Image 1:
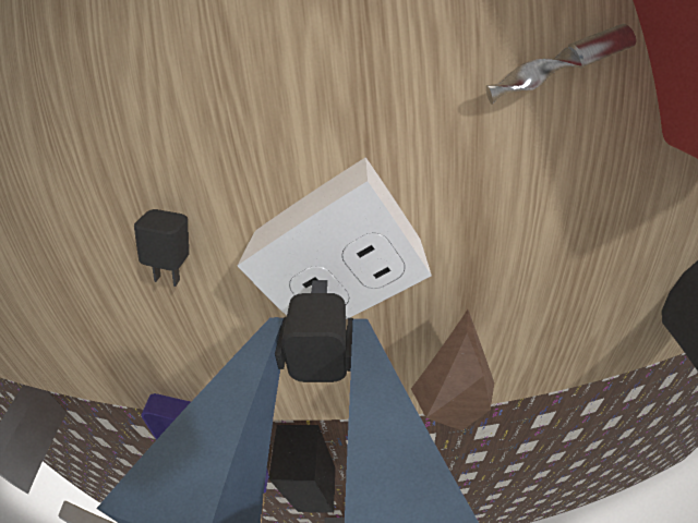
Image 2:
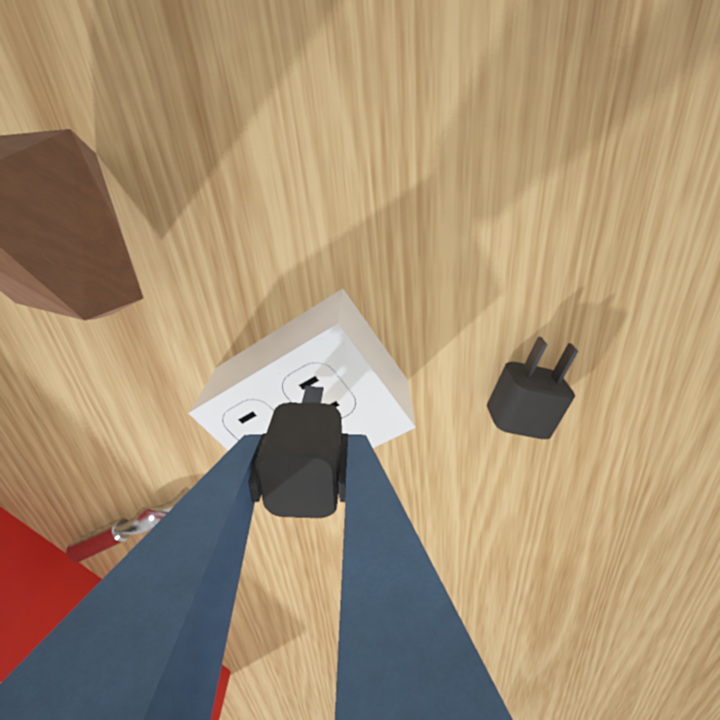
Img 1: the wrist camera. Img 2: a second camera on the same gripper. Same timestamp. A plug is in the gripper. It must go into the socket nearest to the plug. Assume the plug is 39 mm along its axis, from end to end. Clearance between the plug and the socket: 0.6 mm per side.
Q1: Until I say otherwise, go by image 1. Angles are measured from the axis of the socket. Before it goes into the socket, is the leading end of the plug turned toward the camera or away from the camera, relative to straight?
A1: away

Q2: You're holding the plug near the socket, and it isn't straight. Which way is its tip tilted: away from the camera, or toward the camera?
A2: away

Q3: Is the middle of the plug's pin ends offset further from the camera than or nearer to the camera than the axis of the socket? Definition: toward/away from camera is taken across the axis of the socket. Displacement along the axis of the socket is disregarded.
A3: Nearer

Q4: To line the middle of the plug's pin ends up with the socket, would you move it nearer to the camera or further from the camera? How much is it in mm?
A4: Further, 1.4 mm

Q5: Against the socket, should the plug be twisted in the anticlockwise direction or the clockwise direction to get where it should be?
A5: anticlockwise

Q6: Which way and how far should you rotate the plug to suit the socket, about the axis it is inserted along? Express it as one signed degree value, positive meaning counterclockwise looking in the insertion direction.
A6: +33°

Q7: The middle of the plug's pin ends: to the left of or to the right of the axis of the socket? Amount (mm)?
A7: Right, 0.9 mm

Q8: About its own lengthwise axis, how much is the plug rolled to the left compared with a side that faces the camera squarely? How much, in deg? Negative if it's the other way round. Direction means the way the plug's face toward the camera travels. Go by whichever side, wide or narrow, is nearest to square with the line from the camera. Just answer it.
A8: 8
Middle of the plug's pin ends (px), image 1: x=321, y=293
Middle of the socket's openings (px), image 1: x=319, y=292
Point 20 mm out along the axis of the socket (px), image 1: x=315, y=323
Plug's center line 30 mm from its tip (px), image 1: x=316, y=342
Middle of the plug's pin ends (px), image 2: x=315, y=402
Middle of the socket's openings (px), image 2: x=319, y=395
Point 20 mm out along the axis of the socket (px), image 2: x=313, y=431
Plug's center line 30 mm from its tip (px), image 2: x=302, y=464
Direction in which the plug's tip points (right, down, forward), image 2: [0.04, -0.52, 0.85]
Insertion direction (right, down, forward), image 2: [0.01, -0.50, 0.86]
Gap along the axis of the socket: 2.3 mm
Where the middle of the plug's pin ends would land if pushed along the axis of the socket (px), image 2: x=316, y=398
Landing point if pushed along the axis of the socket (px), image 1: x=321, y=290
